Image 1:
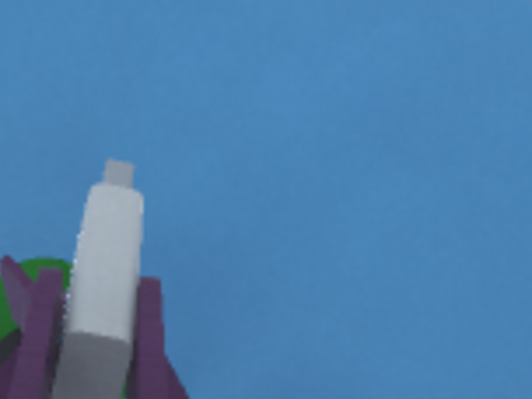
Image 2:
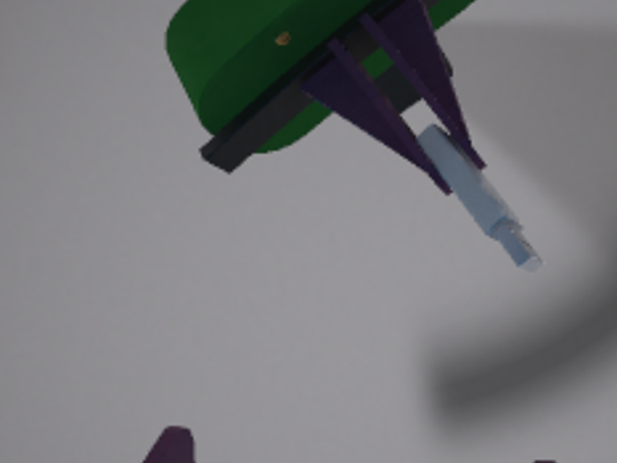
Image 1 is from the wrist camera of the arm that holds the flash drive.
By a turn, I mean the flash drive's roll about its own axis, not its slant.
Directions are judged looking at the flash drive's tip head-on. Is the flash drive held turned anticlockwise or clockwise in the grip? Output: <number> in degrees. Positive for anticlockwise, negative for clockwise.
7
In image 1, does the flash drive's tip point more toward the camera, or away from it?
Away
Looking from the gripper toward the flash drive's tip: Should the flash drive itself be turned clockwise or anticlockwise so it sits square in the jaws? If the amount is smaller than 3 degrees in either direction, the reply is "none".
Anticlockwise
